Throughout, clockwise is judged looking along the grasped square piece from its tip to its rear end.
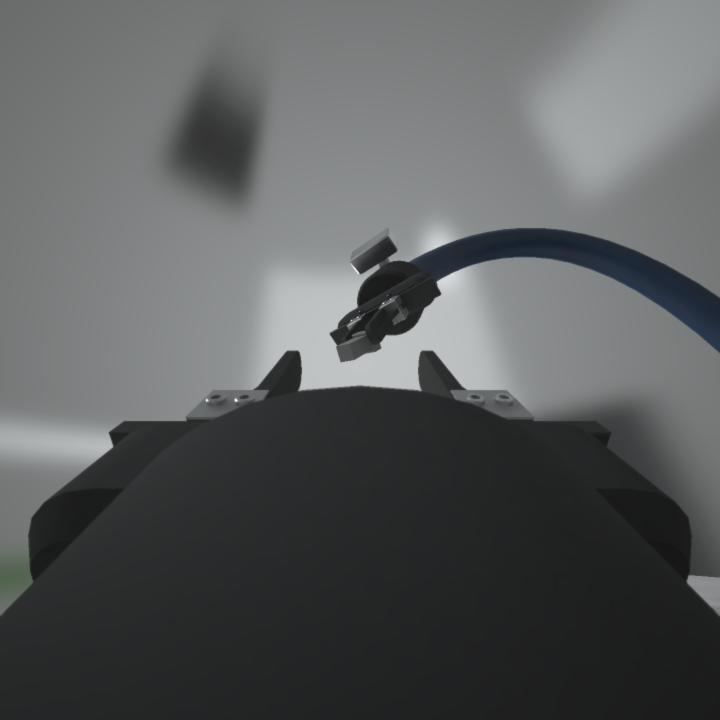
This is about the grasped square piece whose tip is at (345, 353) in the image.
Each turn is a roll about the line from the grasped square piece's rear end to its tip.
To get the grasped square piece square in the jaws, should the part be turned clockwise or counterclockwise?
Counterclockwise
